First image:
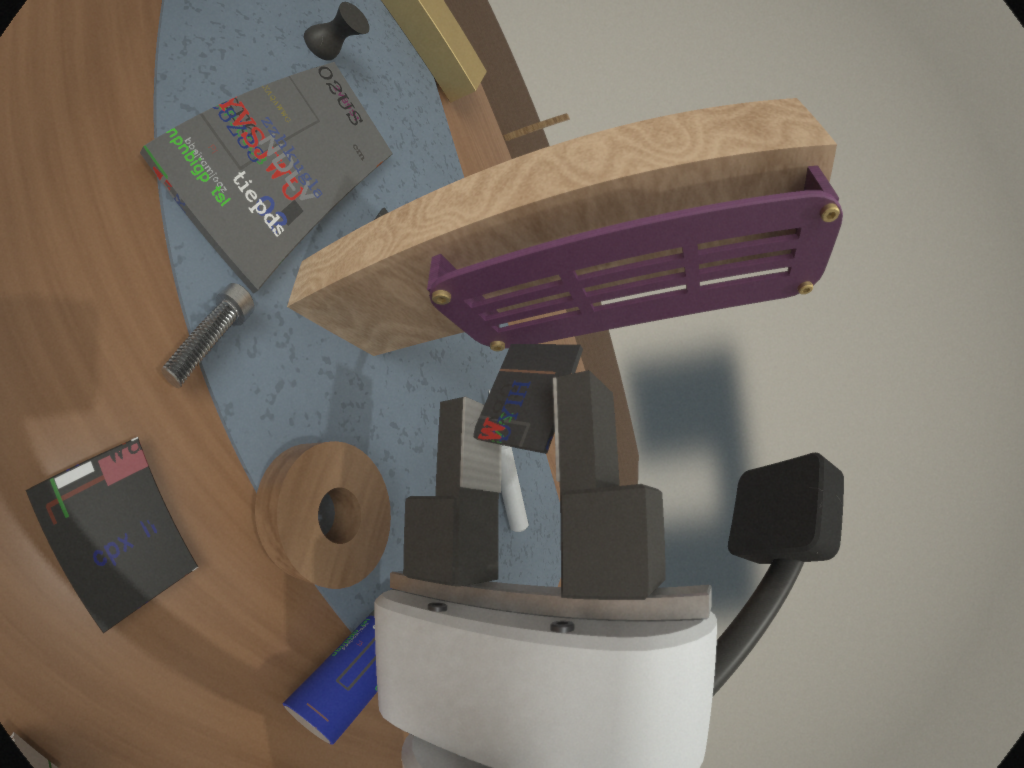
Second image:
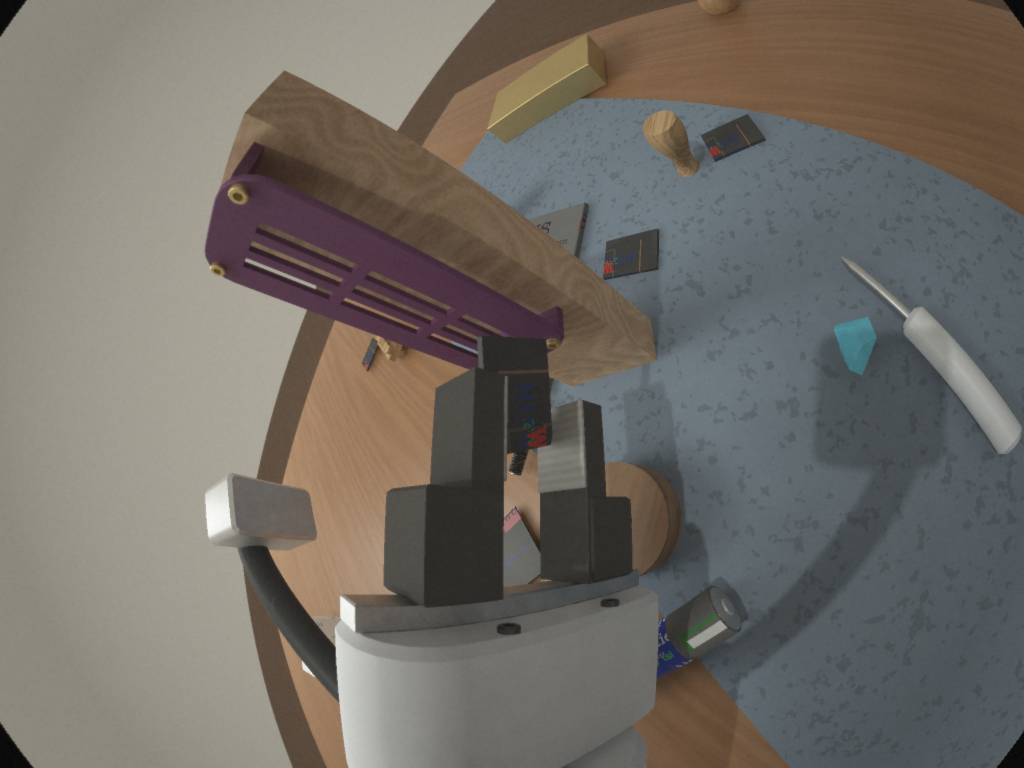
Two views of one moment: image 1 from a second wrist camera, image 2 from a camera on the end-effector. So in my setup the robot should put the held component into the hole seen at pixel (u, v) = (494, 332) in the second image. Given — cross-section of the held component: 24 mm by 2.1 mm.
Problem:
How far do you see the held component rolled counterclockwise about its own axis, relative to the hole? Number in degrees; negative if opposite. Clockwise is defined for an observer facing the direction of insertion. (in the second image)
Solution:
6
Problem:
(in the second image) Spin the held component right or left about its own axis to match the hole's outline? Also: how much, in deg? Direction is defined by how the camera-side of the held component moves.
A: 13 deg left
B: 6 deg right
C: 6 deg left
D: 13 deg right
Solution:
B
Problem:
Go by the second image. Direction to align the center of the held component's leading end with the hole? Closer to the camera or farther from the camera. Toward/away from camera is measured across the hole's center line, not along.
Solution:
farther
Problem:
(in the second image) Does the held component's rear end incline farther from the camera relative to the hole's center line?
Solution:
yes
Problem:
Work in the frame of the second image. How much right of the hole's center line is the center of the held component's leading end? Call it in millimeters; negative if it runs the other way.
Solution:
6
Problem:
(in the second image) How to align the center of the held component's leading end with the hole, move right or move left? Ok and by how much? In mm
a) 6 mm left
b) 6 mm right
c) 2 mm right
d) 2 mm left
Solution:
a
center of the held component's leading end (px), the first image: (545, 345)
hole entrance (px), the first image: (535, 320)
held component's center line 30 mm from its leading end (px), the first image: (509, 438)
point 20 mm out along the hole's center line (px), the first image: (537, 386)
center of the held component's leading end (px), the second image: (513, 337)
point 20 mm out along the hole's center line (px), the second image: (493, 395)
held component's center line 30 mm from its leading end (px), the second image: (520, 443)
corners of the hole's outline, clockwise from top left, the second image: (456, 319), (465, 314), (529, 344), (519, 348)
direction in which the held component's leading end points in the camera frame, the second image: [-0.06, -1.00, 0.02]
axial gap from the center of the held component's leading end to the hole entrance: 4 mm
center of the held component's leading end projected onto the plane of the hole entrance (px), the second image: (513, 324)
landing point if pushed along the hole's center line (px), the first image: (545, 332)
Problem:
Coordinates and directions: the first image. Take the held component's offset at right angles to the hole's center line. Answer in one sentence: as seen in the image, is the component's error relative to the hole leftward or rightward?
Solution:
Its error is rightward.
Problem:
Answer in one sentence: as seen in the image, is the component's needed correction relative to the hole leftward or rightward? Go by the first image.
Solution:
Its needed correction is leftward.
